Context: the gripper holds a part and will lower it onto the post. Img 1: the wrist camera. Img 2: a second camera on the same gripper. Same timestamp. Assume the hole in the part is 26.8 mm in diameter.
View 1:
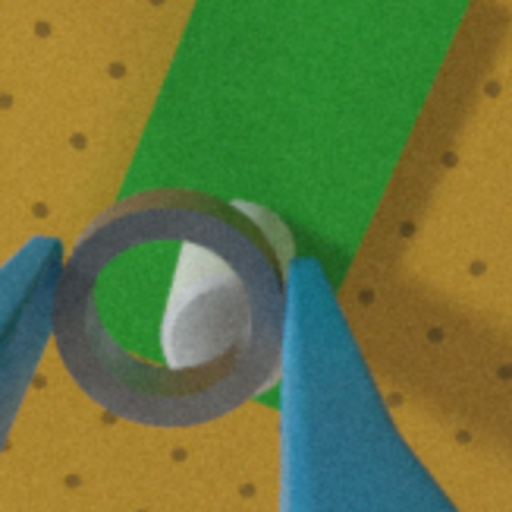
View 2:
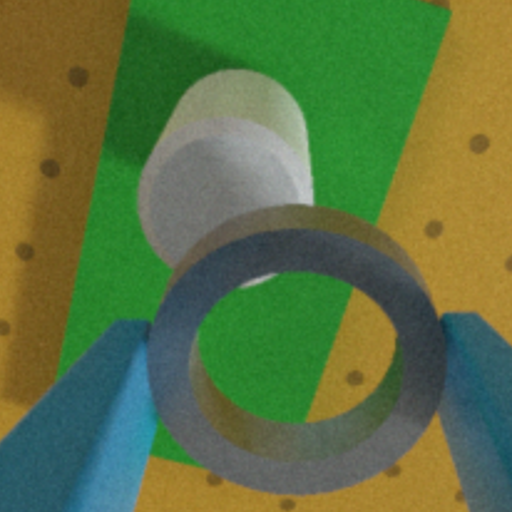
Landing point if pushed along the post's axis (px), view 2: (295, 301)
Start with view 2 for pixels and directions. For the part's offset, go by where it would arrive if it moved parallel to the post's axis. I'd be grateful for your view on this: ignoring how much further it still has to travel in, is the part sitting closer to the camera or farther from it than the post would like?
farther
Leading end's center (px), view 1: (174, 293)
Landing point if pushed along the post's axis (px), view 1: (181, 265)
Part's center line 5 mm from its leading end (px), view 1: (171, 306)
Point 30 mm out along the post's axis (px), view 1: (218, 430)
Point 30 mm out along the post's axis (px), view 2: (208, 294)
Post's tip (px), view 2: (224, 210)
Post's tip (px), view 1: (228, 342)
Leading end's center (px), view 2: (296, 338)
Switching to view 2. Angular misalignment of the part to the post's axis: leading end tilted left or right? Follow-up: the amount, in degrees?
Right, 1°
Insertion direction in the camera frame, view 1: [0.02, -0.18, 0.98]
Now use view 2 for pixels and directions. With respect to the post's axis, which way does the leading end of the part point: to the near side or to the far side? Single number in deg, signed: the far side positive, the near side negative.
0
